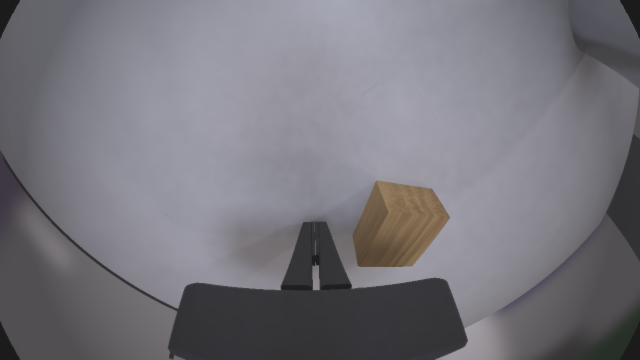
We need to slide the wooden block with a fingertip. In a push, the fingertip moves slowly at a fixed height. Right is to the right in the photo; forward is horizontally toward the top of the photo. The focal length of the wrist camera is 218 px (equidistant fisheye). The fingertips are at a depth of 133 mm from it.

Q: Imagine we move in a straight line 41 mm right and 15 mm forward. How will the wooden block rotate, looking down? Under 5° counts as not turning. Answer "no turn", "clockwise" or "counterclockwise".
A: clockwise

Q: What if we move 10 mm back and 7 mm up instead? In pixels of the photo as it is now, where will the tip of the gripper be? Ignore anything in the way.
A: [315, 244]
